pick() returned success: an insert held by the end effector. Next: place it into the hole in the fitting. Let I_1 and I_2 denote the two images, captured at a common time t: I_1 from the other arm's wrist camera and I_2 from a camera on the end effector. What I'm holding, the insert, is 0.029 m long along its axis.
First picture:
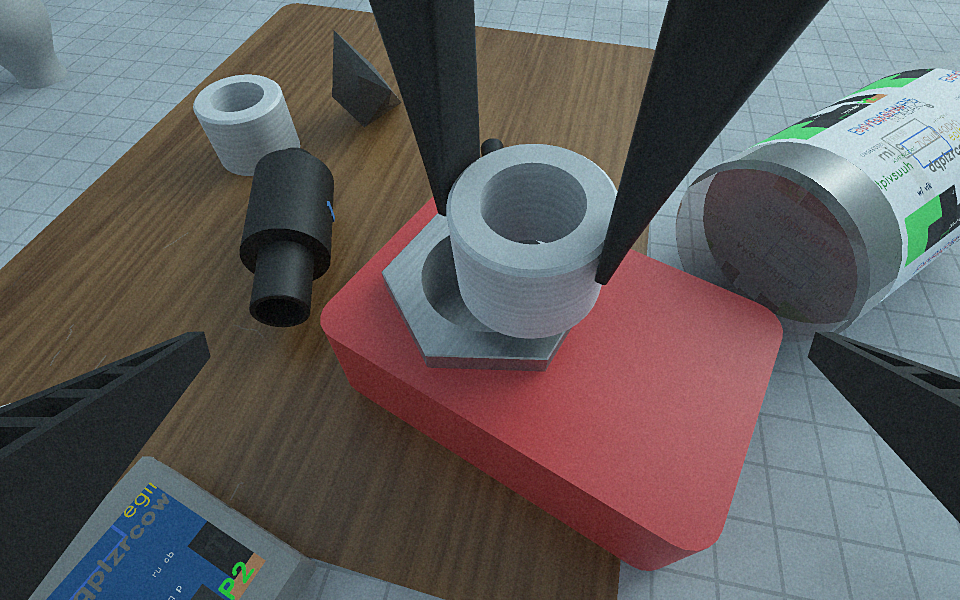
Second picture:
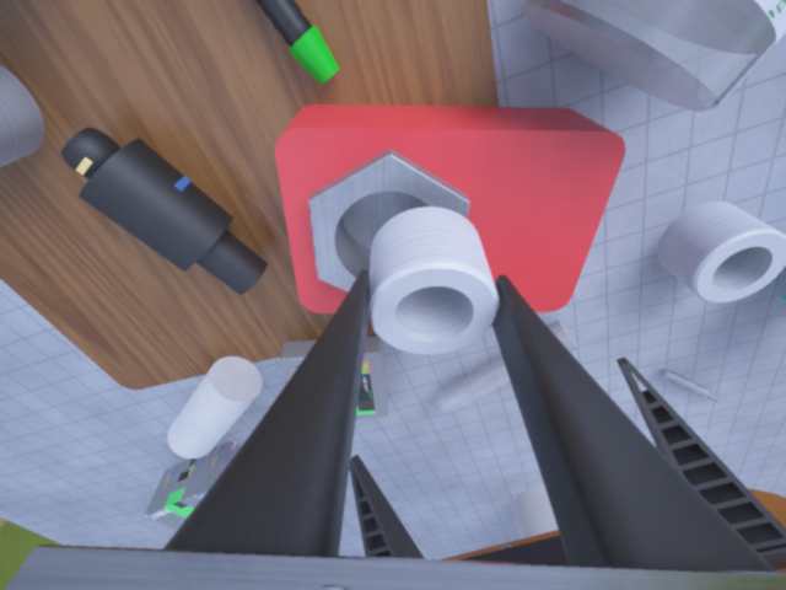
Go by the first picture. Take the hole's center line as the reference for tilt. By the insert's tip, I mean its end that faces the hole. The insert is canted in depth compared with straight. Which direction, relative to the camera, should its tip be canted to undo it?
Toward the camera
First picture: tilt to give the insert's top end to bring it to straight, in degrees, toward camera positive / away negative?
-5°
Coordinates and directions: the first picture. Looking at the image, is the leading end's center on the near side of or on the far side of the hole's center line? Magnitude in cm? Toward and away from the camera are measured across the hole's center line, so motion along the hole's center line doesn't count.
0.57 cm to the near side
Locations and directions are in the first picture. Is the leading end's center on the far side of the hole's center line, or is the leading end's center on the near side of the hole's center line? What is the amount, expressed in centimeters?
0.57 cm to the near side
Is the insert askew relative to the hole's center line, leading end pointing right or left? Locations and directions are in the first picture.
Right
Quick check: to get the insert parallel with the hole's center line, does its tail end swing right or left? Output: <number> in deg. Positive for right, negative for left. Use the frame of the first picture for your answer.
3
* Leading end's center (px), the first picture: x=528, y=274
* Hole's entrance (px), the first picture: x=489, y=274
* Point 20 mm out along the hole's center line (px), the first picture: x=490, y=225
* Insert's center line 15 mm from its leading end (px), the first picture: x=530, y=240
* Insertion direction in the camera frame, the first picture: [0.00, 0.58, 0.82]
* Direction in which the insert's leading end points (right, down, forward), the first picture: [0.06, 0.51, 0.86]
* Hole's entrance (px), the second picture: x=389, y=243
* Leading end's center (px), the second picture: x=425, y=255
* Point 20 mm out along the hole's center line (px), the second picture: x=390, y=274
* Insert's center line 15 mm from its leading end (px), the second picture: x=429, y=284
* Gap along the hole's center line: 0.83 cm
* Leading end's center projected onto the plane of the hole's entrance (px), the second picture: x=423, y=243
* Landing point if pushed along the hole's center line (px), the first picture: x=526, y=293
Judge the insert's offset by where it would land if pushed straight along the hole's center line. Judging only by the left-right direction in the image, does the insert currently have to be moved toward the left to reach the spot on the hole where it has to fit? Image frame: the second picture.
Yes
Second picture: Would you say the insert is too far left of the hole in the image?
No
